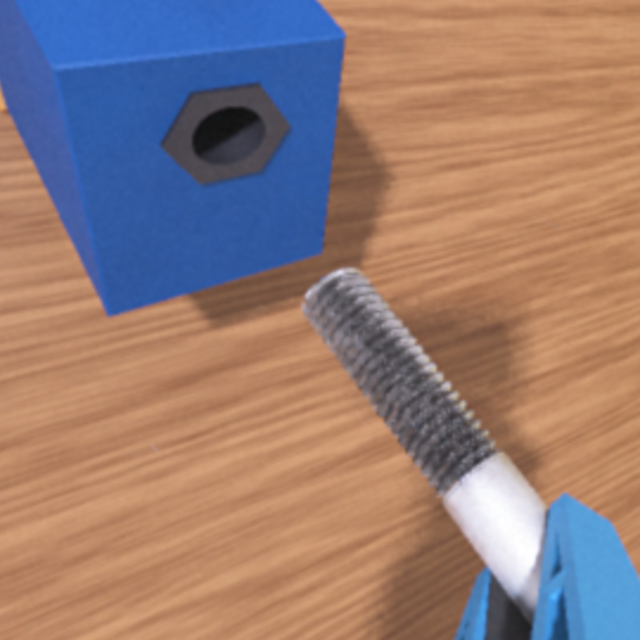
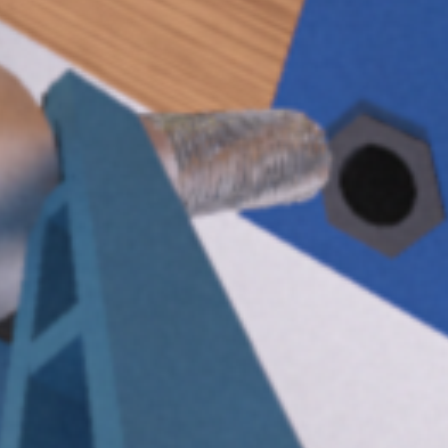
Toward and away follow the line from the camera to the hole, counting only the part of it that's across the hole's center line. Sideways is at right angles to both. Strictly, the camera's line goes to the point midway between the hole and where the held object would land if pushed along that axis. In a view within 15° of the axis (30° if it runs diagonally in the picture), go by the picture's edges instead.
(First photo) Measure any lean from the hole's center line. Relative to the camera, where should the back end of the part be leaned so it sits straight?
Toward the camera
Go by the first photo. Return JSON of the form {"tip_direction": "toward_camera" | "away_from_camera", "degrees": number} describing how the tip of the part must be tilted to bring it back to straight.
{"tip_direction": "away_from_camera", "degrees": 5}
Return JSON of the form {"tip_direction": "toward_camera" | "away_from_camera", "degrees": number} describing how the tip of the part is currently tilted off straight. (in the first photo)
{"tip_direction": "toward_camera", "degrees": 5}
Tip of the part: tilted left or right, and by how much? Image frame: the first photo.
Left by 3°
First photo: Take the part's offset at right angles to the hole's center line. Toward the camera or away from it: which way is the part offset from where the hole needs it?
Away
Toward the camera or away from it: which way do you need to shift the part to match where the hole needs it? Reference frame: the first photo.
Toward
